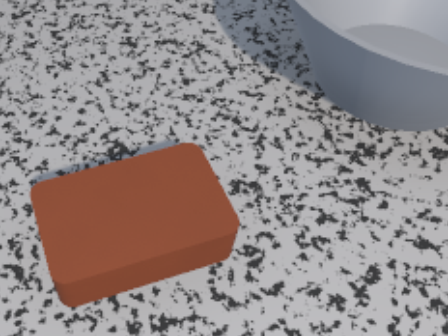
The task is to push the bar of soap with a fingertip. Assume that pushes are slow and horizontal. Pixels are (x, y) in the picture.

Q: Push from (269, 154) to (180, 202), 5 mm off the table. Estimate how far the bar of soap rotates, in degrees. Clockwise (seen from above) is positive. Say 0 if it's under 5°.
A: 0
